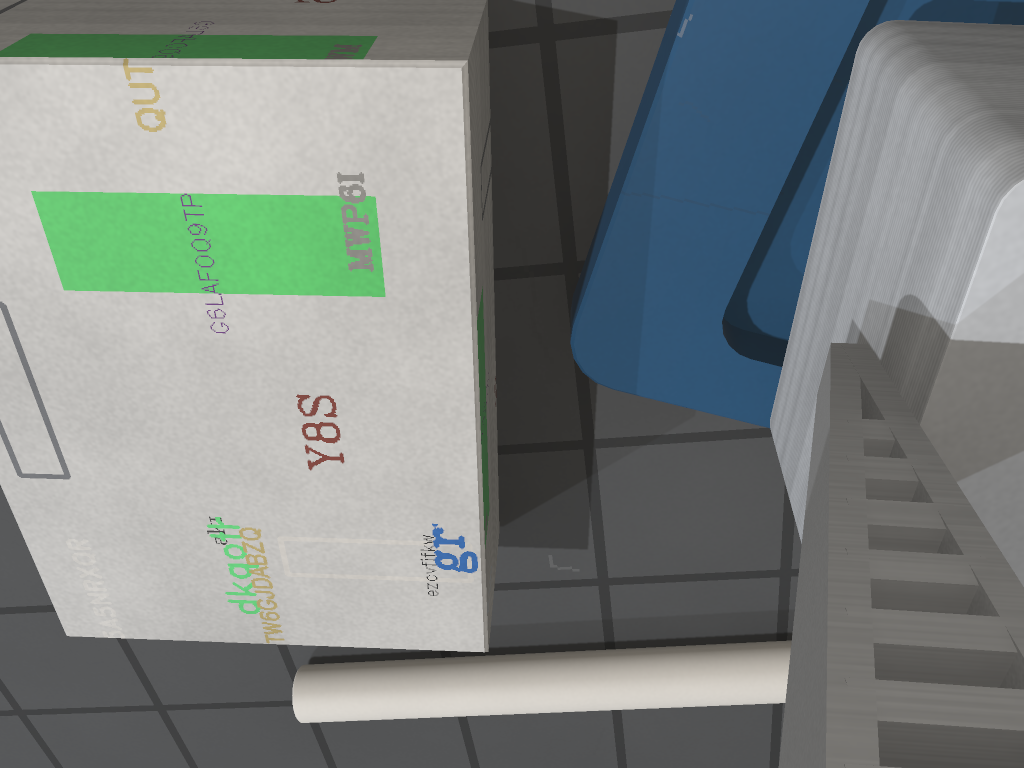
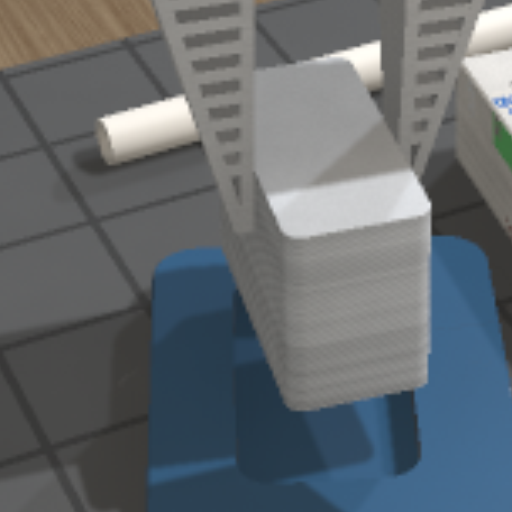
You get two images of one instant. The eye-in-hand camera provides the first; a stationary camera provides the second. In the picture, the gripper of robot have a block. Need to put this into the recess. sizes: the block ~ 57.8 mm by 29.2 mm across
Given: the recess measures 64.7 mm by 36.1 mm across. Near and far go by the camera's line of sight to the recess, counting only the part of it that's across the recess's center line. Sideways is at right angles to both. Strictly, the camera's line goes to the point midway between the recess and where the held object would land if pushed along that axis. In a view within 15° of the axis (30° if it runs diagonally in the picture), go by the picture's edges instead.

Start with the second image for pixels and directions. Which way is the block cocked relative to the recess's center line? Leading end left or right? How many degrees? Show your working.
Leading end at (320,309)
30 mm back along its center line: (319,191)
If it were straight, that would be at (317,190)
The difference has a component of 1.7 px right
At about 5.03 px/mm, that's 1.7 / 5.03 = 0.3 mm
Its tail end leans asin(0.3 / 30) = 1° that way, so its leading end points left
Final answer: 1 degree left

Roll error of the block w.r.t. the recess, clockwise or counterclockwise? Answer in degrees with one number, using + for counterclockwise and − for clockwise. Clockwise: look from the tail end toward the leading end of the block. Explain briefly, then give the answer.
Across its leading end, its midline runs from (252,323) to (388,296)
Matched to the recess, that would run from (249,313) to (391,306)
So it's rolled about 13° counterclockwise
Final answer: +13

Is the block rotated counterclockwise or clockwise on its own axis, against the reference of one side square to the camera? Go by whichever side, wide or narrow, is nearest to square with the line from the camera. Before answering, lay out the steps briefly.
Across its leading end, its midline runs from (252,323) to (388,296)
Square to the camera, that would run from (249,311) to (391,308)
So it's rolled about 16° counterclockwise
Final answer: Counterclockwise

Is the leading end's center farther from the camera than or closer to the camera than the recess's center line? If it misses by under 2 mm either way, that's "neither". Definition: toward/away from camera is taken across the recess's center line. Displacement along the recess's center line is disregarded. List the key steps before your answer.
The second image: leading end at (320,309), recess at (322,370)
The first image: leading end at (925,265), recess at (933,180)
Let g be the gap along the axis, d the offset away from the second image's camera, and s the offset to the right in the second image
s ≈ 0.0 mm
In the second image it looks 12.2 mm out along the axis: 0.76 g + 0.64 d = 12.2
In the first image it looks -6.7 mm across the axis (right is positive): -0.88 d - 0.47 s = -6.7
Solving: g = 9.6 mm, d = 7.6 mm
Final answer: Farther

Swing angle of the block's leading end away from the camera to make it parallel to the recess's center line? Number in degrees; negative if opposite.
0

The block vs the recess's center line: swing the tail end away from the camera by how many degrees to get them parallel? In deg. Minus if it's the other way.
0
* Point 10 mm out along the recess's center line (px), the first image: (960,213)
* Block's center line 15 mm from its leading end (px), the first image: (966,327)
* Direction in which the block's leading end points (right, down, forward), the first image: [0.06, -0.57, 0.82]
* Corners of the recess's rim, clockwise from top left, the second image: (231,277), (397,268), (424,475), (236,485)
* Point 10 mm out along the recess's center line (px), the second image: (321,331)
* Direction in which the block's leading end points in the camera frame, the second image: [0.00, 0.87, 0.49]
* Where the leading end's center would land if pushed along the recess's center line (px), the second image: (321,346)
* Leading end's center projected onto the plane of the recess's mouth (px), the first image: (903,230)
